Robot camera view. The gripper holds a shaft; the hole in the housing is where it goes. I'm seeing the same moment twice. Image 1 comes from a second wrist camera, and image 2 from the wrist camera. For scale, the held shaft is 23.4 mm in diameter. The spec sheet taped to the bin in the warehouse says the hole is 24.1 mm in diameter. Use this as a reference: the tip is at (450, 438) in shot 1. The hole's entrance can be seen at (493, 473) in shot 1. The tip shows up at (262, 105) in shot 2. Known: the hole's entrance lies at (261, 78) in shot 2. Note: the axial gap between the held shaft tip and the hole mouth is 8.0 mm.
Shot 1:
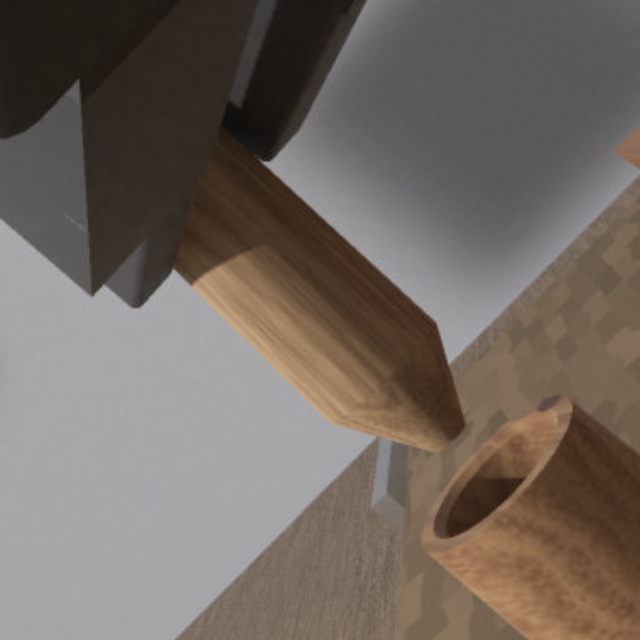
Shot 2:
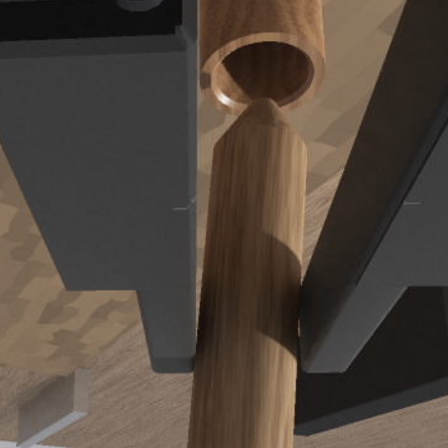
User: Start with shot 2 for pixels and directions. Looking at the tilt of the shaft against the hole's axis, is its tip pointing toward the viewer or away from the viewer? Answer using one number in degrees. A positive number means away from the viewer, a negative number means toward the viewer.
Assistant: -1
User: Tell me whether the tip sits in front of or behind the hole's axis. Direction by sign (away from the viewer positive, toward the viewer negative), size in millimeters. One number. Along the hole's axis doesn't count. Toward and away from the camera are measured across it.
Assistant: 0.2
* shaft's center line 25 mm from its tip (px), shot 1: (330, 324)
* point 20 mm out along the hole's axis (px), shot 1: (388, 386)
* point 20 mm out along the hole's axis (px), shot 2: (264, 145)
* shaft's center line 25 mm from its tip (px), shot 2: (256, 192)
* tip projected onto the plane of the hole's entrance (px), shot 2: (261, 79)
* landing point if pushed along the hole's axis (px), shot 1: (492, 473)
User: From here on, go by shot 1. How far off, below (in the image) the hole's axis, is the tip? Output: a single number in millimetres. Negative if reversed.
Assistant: 0.1
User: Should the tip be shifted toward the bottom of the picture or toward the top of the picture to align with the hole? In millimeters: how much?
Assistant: 0.1 mm up
